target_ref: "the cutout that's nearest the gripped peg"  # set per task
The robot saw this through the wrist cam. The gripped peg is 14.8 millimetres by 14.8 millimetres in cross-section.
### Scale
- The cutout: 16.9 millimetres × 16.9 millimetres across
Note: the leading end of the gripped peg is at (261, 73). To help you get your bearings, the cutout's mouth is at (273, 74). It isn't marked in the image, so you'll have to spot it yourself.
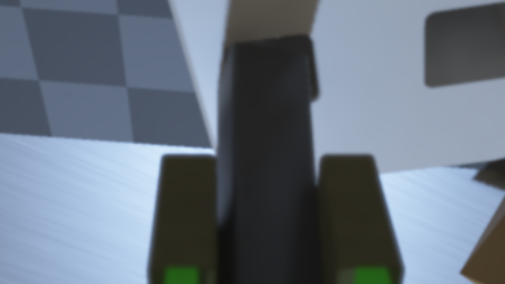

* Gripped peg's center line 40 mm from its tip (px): (266, 254)
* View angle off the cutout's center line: 41 degrees
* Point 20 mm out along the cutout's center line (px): (278, 147)
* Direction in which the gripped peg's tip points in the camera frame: [-0.02, -0.85, 0.53]
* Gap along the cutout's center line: 1 mm
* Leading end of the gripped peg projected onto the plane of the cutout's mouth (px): (261, 69)
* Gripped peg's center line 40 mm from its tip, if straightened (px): (269, 237)
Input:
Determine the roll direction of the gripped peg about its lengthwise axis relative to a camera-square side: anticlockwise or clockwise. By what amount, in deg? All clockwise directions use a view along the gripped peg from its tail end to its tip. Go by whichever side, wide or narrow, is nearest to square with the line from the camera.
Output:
Clockwise, 16 degrees
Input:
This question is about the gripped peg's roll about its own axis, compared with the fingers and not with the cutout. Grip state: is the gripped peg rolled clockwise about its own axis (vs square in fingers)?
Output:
Yes
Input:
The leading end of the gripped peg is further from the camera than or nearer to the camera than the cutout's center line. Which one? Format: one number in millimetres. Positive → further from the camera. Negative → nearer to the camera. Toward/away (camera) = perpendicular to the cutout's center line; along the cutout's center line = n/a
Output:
-1
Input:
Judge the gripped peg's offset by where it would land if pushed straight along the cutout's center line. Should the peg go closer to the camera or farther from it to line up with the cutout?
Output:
Farther
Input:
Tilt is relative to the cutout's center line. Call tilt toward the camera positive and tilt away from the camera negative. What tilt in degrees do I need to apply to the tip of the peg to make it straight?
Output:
-7°
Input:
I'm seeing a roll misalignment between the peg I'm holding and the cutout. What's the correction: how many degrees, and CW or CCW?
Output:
24° CCW
